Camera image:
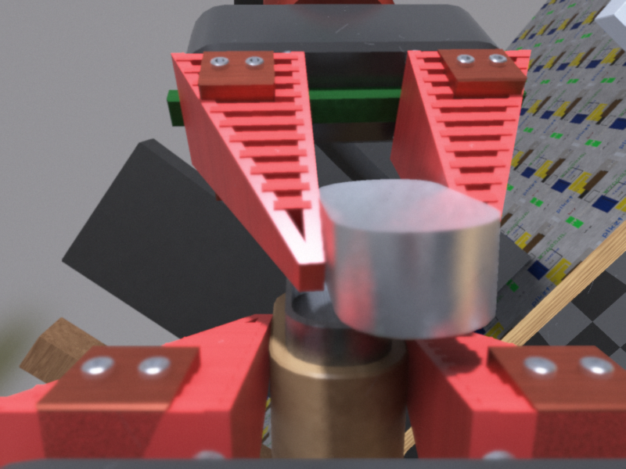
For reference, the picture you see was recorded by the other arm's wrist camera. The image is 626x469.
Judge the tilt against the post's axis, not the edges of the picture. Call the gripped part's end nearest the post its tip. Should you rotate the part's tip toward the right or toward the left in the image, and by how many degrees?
Toward the left, 3°

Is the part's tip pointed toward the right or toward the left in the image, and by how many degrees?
Toward the right, 3°

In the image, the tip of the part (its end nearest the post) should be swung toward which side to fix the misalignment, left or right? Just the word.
left

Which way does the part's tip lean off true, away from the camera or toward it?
Away

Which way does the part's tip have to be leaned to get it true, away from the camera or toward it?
Toward

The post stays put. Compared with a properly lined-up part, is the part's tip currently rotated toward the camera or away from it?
The tip is rotated 2° away from the camera.

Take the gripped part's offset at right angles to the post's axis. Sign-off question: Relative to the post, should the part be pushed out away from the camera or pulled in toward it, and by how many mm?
Out away from the camera, 19.2 mm

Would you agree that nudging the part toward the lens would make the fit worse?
Yes

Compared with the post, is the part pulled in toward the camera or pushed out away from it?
Pulled in

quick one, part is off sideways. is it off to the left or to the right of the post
to the right

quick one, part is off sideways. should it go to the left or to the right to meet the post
to the left

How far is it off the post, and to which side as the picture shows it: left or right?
12.6 mm to the right

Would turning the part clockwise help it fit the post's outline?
Yes.

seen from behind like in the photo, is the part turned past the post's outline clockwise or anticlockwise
anticlockwise
